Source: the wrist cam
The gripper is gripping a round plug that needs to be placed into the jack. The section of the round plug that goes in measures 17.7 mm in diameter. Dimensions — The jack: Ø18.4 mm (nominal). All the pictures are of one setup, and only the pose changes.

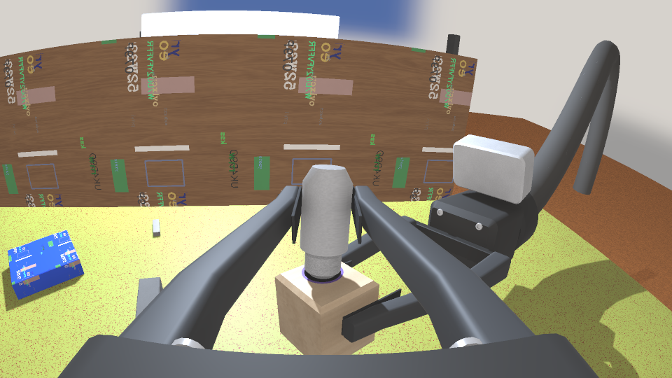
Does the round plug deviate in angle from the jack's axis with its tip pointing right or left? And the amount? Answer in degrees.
4° left

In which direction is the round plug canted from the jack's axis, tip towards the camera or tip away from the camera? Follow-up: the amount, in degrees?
7° towards
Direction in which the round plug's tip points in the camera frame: [-0.07, 0.98, 0.21]

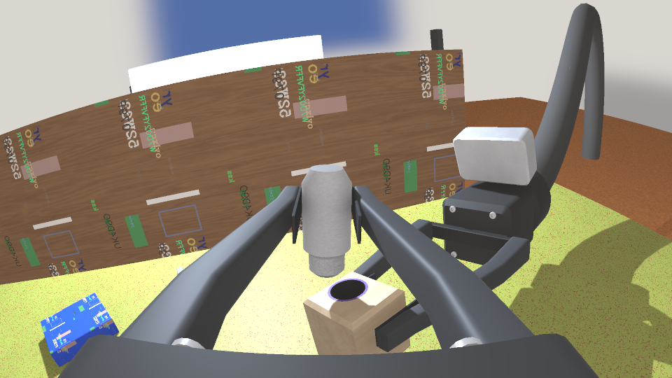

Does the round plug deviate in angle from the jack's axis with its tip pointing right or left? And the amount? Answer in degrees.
11° left
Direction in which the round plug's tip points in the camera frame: [-0.01, 0.96, 0.27]

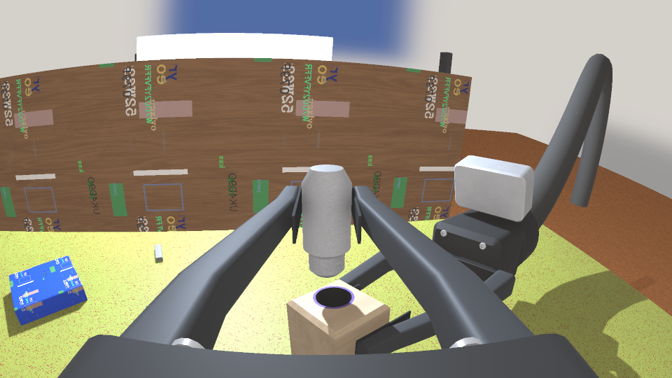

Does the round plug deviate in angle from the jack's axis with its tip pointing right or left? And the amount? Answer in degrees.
1° left

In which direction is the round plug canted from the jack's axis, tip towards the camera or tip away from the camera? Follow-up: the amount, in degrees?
0°
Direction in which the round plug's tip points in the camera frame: [-0.01, 0.96, 0.27]
